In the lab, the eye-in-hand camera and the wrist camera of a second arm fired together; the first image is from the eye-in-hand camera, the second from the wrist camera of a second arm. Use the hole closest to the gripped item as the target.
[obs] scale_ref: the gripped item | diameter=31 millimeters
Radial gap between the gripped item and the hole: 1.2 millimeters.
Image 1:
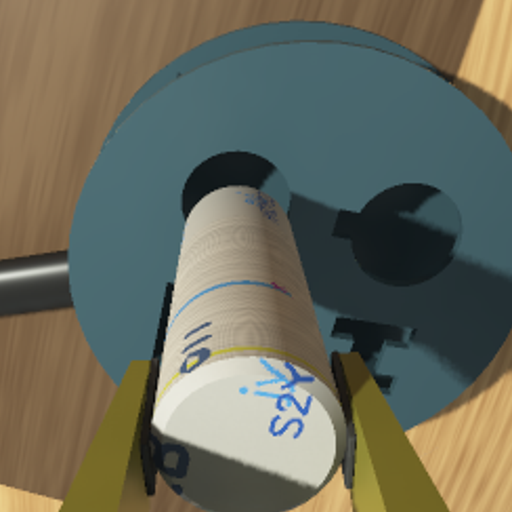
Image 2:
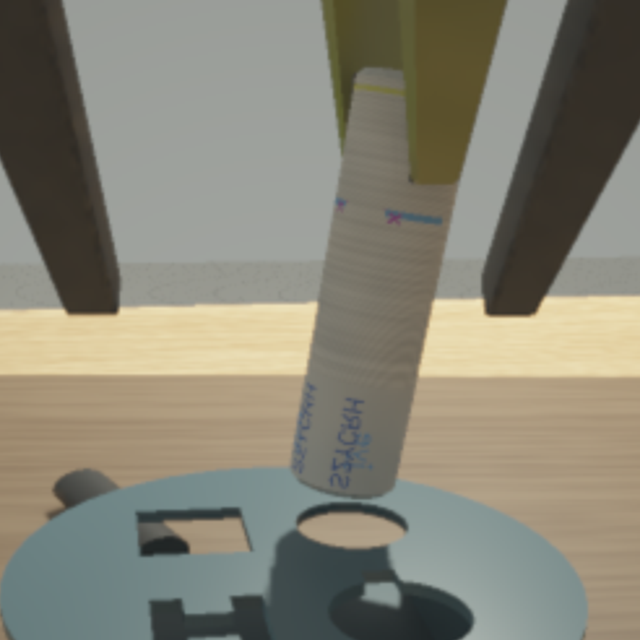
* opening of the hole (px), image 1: (236, 203)
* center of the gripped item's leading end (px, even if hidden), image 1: (237, 236)
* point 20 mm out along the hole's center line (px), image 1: (237, 231)
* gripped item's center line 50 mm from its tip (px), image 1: (241, 304)
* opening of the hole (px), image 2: (352, 523)
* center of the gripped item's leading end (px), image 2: (340, 482)
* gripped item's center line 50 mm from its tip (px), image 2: (373, 309)
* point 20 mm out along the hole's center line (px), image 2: (355, 460)
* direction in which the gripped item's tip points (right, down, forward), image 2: [-0.17, 0.92, 0.36]
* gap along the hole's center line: 13.8 mm
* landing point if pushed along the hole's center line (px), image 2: (338, 525)
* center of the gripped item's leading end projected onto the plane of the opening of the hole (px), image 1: (237, 216)
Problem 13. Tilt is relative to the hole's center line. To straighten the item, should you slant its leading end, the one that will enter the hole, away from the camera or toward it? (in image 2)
away
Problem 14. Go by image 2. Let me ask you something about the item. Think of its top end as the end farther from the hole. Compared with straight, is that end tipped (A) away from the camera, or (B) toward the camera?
A
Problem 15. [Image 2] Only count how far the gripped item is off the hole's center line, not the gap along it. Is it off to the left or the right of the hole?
left
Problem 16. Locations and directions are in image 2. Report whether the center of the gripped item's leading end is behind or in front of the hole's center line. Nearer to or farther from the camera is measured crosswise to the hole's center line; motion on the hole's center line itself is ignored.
in front
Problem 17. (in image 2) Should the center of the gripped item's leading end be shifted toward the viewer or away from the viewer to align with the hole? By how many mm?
away, 2.1 mm
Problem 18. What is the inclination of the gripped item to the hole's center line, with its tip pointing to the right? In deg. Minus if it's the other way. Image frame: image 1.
0
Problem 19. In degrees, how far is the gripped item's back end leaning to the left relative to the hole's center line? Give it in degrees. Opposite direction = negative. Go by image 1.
0
